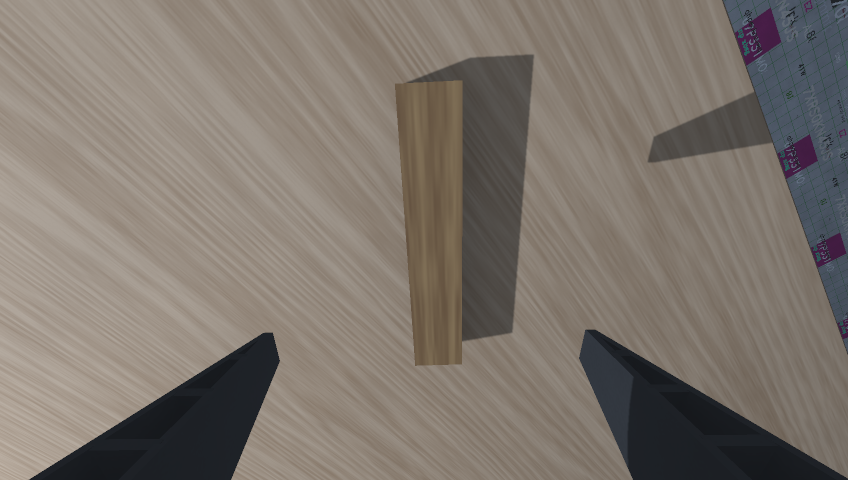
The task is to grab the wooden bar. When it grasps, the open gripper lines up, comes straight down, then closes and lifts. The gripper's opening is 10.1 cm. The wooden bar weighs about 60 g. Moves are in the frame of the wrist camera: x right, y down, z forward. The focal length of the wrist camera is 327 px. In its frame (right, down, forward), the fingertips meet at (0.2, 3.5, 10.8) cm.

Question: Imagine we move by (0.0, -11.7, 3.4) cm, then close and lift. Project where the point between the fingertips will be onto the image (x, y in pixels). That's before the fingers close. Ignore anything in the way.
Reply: (426, 50)

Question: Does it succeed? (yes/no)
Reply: no
